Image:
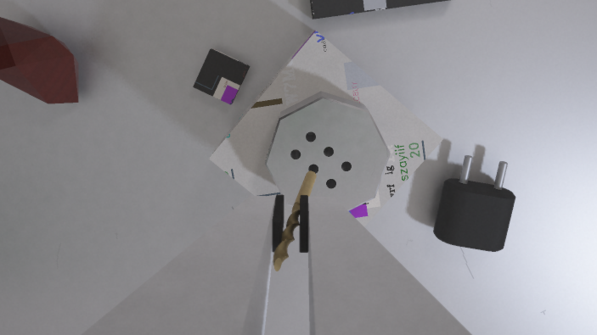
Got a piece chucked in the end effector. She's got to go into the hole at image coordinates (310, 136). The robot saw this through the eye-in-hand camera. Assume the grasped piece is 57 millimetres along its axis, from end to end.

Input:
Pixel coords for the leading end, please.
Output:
(311, 175)
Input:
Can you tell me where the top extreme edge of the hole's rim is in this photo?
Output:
(310, 131)
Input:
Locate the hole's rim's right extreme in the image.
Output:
(315, 136)
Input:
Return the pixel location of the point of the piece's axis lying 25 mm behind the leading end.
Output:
(299, 206)
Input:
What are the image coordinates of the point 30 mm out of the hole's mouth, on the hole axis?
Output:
(312, 154)
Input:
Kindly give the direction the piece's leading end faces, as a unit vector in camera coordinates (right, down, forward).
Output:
[0.14, -0.22, 0.96]
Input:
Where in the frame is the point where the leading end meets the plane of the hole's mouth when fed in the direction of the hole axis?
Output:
(309, 148)
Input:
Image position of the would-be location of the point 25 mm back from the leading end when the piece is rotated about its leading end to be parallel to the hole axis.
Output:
(312, 200)
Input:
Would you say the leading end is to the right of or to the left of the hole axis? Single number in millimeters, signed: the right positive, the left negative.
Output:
0
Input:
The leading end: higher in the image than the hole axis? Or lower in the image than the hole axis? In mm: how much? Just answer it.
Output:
lower, 5 mm
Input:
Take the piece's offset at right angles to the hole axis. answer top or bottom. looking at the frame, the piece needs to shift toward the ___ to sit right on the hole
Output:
top
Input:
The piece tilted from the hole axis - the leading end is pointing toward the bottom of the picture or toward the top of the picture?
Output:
up
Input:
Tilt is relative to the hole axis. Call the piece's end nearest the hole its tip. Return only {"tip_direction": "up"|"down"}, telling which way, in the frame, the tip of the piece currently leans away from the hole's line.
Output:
{"tip_direction": "up"}
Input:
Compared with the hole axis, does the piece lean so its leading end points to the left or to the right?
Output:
right
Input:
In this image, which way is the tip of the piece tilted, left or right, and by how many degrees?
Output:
Right, 8 degrees
